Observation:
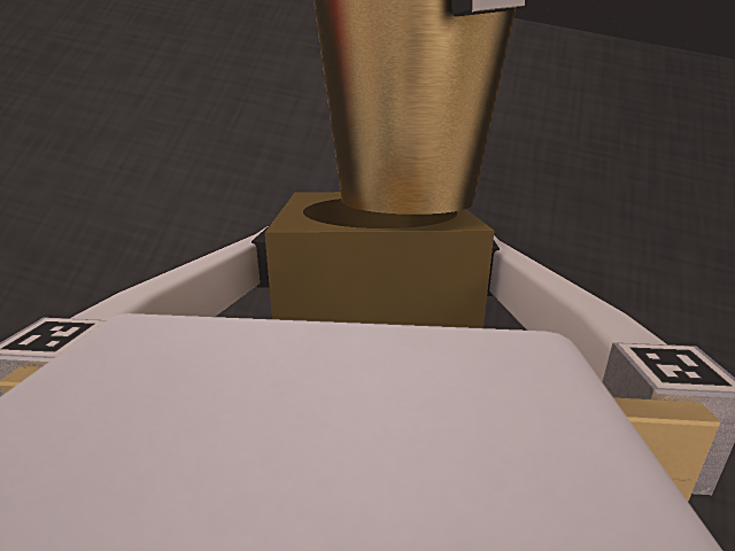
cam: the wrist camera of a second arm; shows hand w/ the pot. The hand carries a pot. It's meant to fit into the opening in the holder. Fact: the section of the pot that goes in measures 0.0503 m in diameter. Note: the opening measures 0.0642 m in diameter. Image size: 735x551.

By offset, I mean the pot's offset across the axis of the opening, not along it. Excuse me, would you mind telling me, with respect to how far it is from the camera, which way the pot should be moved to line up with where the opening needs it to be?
Farther from the camera
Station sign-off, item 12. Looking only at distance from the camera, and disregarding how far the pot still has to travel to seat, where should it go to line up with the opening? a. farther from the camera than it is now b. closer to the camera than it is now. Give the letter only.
a
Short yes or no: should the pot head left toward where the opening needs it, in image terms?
Yes
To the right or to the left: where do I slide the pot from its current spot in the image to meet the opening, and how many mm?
To the left, 10.9 mm
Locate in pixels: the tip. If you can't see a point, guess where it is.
(406, 200)
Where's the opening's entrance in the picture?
(379, 209)
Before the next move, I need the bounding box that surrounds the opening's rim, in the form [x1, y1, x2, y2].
[302, 196, 456, 228]
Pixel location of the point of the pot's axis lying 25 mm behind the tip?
(409, 132)
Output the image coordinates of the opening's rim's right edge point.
(456, 211)
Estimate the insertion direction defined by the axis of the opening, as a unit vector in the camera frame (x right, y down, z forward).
[0.00, 0.94, 0.35]
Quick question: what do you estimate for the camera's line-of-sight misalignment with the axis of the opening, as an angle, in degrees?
78°
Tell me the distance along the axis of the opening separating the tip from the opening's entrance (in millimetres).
6.4 mm
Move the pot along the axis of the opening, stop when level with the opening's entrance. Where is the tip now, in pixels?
(406, 216)
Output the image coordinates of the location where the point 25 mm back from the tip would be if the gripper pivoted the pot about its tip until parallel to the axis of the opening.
(409, 132)
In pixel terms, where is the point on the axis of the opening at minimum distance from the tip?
(379, 194)
